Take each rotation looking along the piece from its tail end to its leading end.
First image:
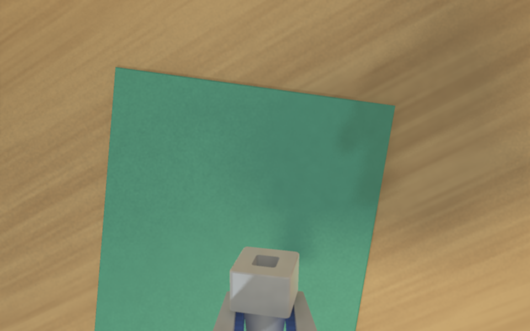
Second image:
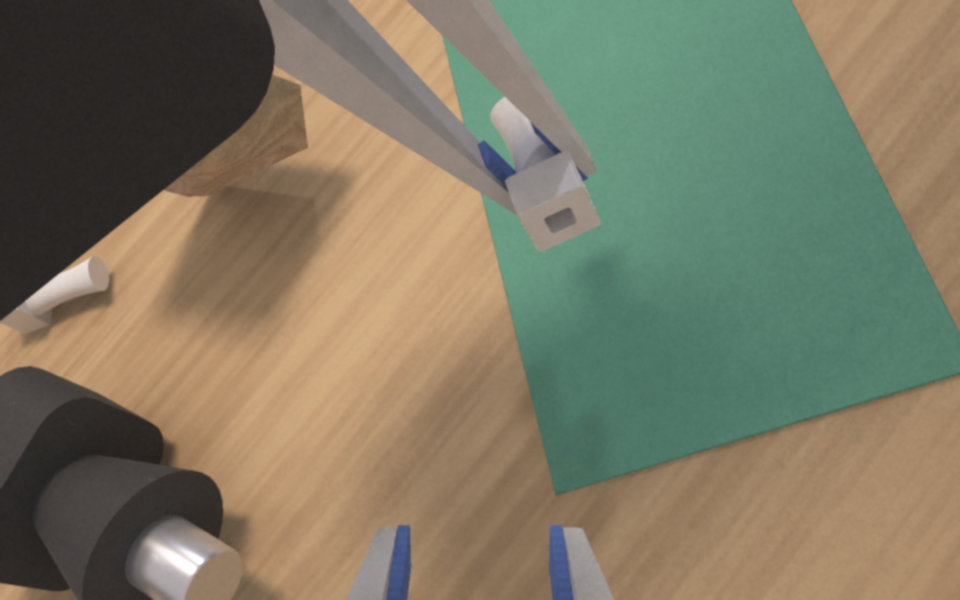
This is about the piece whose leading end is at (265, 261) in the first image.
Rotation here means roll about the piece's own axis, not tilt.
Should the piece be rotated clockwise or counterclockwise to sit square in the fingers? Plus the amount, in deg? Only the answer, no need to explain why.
Clockwise, 12°
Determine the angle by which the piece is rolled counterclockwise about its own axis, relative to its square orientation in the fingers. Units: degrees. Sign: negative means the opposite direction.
+12
